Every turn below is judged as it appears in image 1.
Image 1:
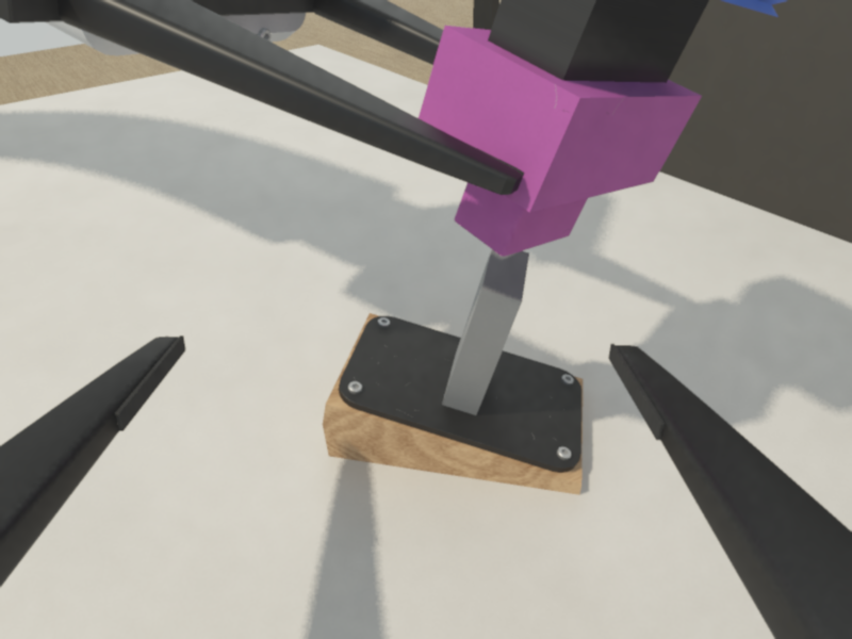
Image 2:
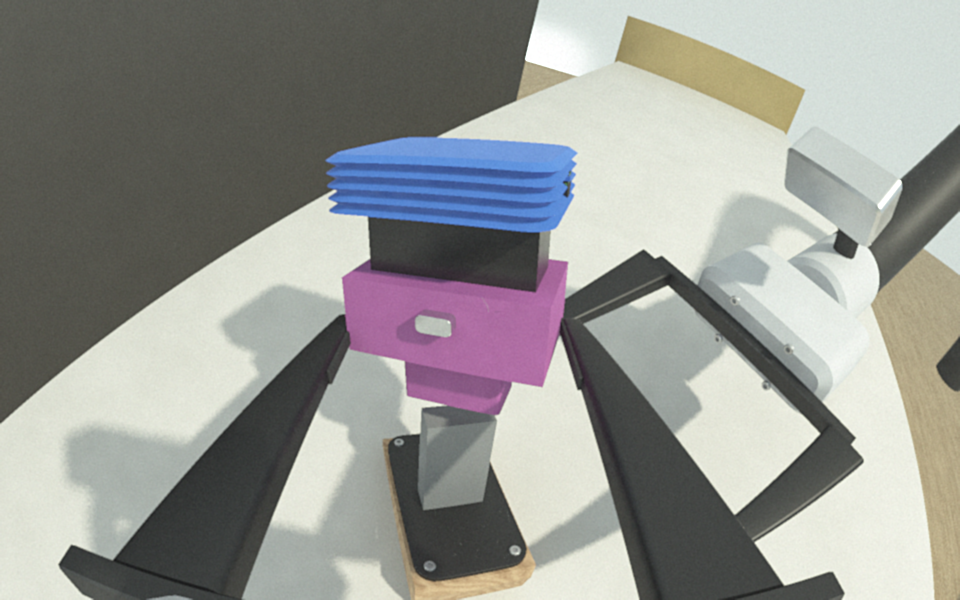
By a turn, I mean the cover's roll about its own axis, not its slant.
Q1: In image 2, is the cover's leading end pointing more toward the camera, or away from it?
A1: Away
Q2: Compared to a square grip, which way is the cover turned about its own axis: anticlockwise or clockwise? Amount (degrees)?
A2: 17 degrees clockwise
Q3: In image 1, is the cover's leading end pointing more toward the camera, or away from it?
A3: Away
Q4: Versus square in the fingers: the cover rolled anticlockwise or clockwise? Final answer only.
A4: Clockwise
